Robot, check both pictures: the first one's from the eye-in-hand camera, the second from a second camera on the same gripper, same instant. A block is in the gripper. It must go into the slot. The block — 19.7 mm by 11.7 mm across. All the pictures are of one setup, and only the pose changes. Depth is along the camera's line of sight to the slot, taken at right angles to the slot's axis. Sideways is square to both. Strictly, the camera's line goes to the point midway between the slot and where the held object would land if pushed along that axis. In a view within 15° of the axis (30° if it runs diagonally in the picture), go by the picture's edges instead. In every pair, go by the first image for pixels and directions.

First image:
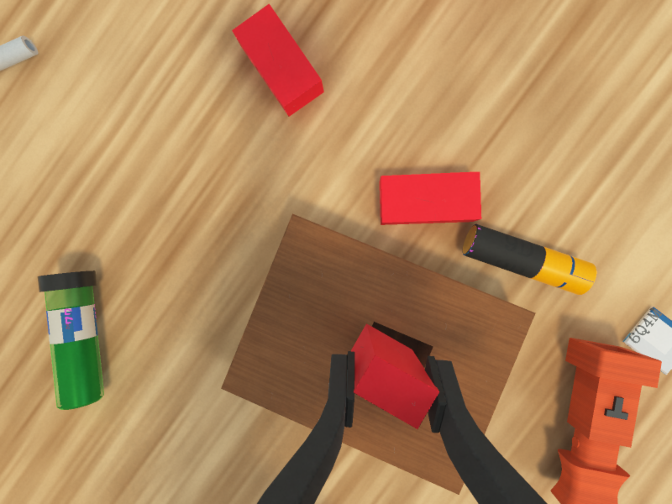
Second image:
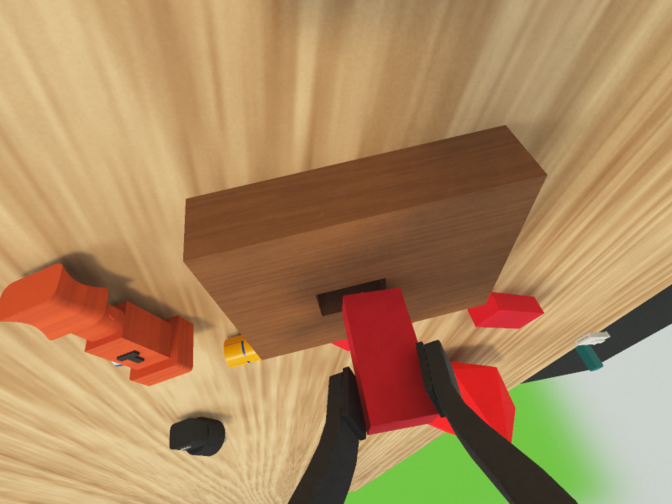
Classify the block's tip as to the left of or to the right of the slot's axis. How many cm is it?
Left, 0.46 cm
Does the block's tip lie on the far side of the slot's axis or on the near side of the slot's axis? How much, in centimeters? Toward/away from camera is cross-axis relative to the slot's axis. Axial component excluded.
Near side, 0.35 cm
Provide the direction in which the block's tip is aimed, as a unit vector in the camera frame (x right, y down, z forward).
[0.03, -0.01, 1.00]

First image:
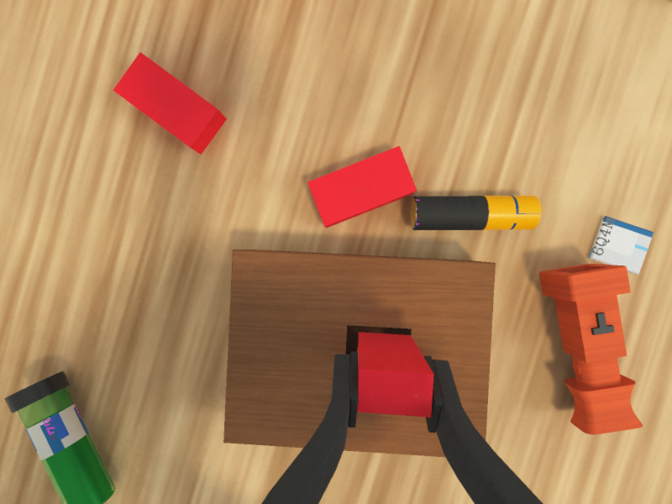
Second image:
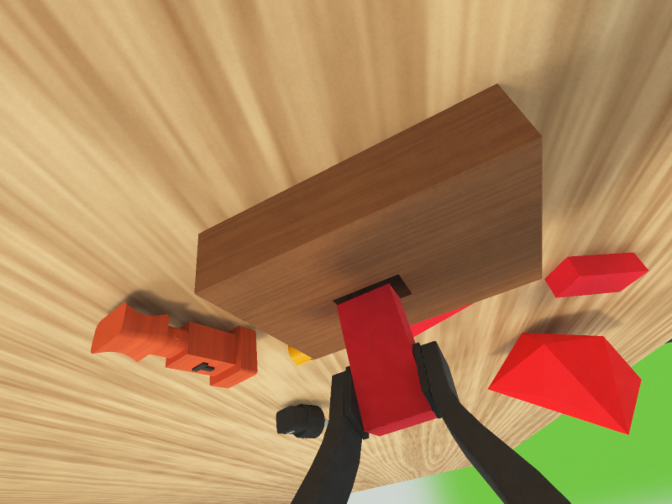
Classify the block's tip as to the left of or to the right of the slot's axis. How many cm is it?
Right, 0.20 cm
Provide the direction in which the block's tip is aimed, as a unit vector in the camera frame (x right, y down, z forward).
[0.06, -0.03, 1.00]

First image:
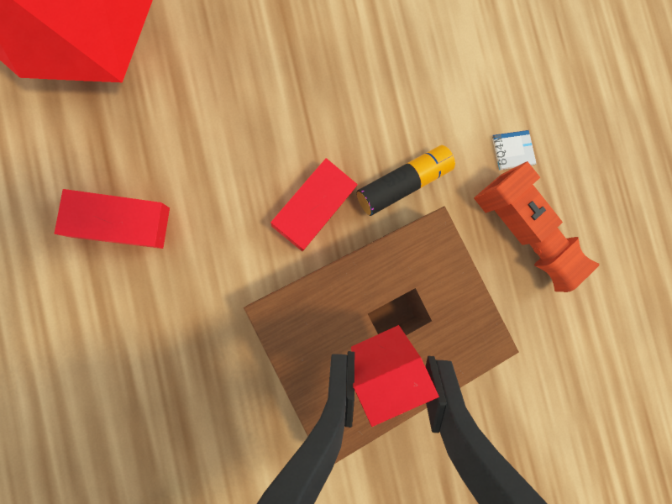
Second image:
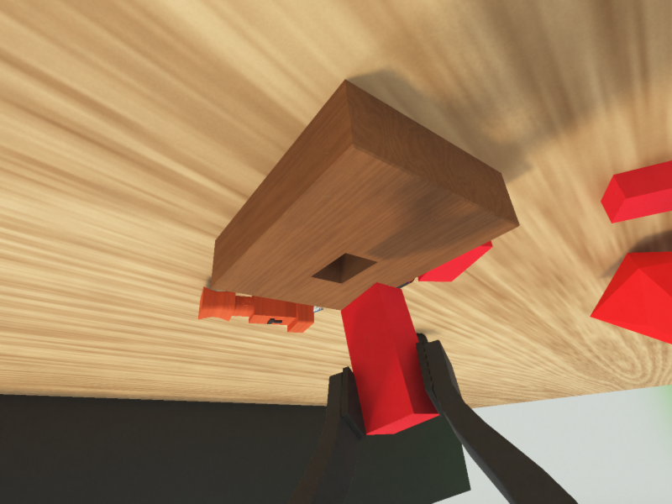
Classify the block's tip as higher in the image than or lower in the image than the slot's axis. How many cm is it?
Lower, 1.50 cm
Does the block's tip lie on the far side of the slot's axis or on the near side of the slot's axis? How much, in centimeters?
Near side, 0.81 cm
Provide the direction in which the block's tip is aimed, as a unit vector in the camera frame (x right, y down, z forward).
[0.03, -0.01, 1.00]
